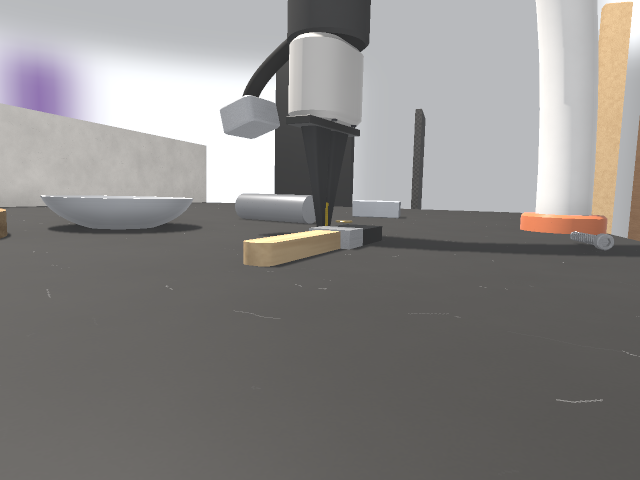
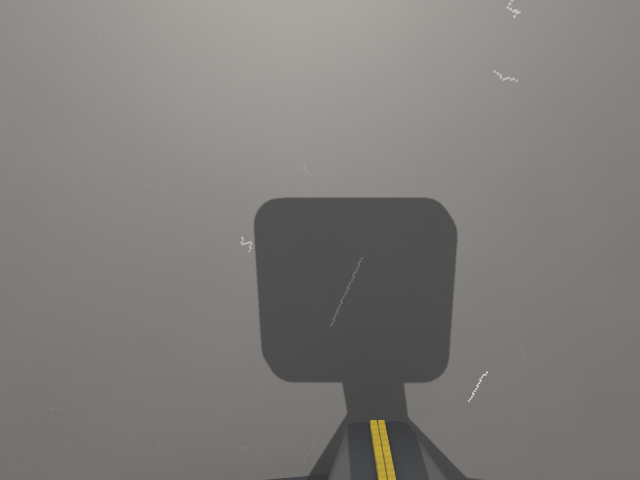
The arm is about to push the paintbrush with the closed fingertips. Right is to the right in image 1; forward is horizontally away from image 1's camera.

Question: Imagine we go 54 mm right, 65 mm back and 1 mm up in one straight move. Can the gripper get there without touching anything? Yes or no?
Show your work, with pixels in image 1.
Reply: Path of the gripper's tip: (323, 228) to (399, 236)
Height above the table: 8 mm to 9 mm
After 18 mm, a finger hits the paintbrush at (343, 224).
Answer: No
